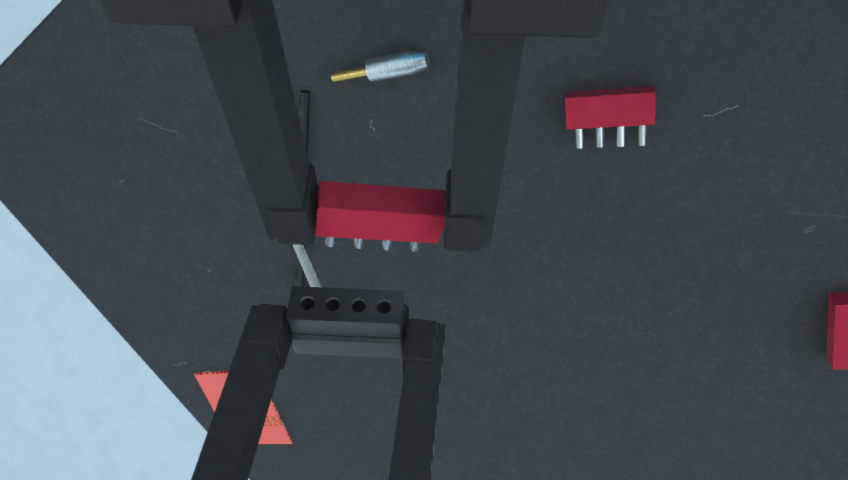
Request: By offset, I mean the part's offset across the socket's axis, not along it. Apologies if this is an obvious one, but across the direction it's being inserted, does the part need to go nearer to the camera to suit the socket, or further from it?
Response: nearer
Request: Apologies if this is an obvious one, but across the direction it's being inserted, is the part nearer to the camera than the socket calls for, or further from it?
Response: further
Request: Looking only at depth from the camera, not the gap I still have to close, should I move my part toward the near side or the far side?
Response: Toward the near side.
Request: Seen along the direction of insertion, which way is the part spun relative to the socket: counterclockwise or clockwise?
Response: It's spun counterclockwise.
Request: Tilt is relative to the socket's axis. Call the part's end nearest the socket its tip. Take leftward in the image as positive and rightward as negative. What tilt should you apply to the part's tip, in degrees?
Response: -10.3°
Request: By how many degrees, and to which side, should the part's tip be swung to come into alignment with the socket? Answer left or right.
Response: 10.3 degrees, right
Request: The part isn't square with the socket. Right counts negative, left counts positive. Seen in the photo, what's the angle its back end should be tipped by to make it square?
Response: 10.3°
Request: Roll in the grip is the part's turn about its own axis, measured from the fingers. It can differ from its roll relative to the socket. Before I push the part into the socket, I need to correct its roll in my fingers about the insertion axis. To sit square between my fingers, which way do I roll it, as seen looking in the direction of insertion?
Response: Clockwise
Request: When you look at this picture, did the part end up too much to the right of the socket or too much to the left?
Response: right
